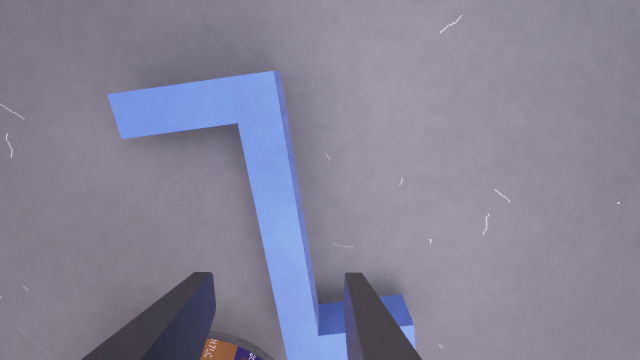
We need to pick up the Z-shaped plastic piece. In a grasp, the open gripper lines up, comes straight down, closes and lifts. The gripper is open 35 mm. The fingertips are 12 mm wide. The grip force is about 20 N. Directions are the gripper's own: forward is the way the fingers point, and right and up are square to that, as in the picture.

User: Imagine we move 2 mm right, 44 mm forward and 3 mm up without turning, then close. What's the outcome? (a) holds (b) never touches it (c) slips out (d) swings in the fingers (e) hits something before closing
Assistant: a
